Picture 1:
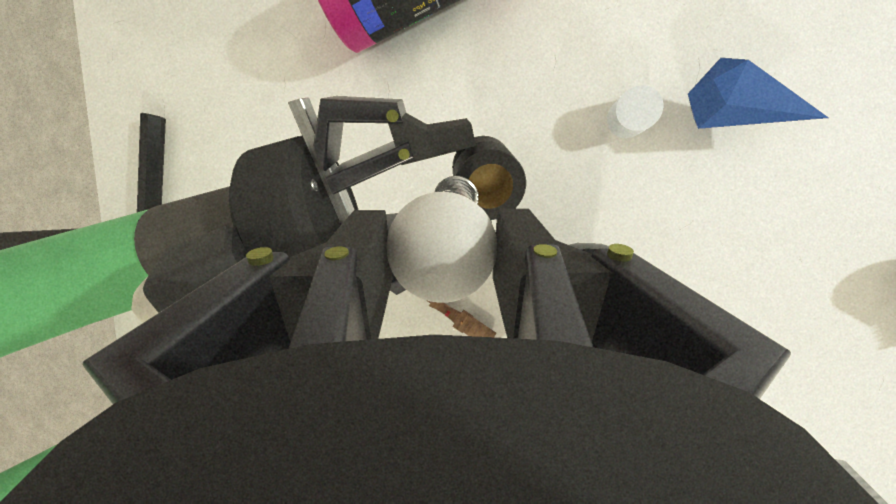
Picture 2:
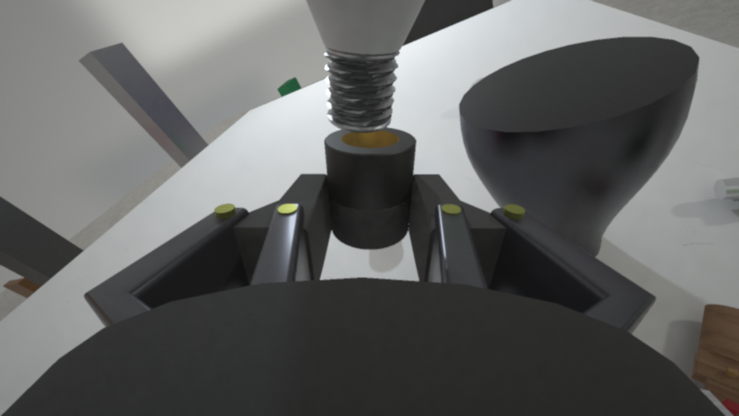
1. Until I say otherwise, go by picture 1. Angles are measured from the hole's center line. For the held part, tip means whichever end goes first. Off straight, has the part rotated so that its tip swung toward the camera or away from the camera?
Toward the camera
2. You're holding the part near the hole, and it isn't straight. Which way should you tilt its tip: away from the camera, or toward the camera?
away
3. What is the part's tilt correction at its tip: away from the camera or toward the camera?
The tip needs 3° away from the camera.
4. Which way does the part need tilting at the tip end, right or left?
Left
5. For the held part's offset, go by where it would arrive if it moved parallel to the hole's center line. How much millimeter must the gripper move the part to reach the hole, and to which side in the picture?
14 mm to the right
